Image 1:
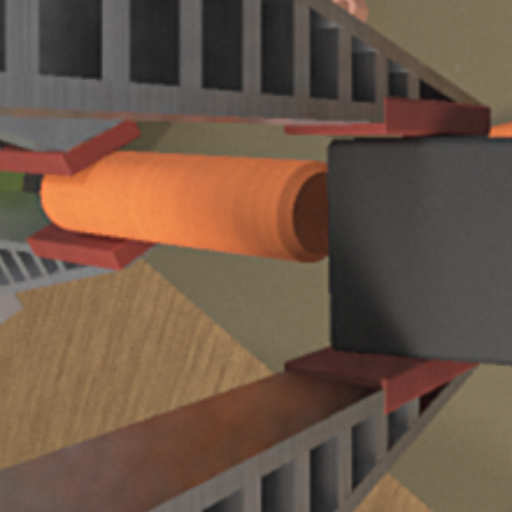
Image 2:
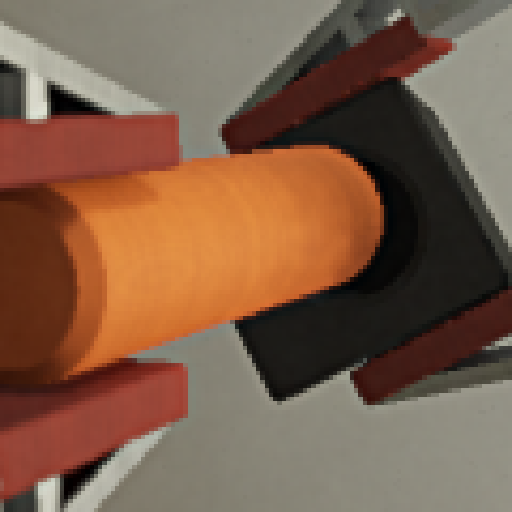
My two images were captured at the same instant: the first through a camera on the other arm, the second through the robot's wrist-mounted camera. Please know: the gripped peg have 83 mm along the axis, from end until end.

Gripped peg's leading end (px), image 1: [322, 212]
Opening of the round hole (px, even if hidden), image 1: [371, 228]
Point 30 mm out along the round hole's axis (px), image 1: [238, 223]
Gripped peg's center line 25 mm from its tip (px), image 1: [235, 204]
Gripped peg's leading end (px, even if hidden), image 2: [319, 215]
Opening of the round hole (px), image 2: [345, 227]
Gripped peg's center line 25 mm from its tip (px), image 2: [250, 230]
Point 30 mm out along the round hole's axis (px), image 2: [315, 227]
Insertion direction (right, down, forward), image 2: [0.28, 0.09, 0.96]
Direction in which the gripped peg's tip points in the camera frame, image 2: [0.48, 0.00, 0.87]
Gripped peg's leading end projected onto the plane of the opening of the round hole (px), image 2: [331, 215]
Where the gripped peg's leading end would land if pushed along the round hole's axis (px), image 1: [374, 214]

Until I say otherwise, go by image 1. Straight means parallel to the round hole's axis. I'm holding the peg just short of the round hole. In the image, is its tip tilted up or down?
Down

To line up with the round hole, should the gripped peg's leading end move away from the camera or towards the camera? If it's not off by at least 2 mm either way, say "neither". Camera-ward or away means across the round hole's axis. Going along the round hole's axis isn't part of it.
neither

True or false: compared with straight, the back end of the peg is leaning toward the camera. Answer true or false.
false

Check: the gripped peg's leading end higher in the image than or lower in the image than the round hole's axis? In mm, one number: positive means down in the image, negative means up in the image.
-2.7

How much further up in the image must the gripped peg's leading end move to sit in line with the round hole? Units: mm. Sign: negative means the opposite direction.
-2.7
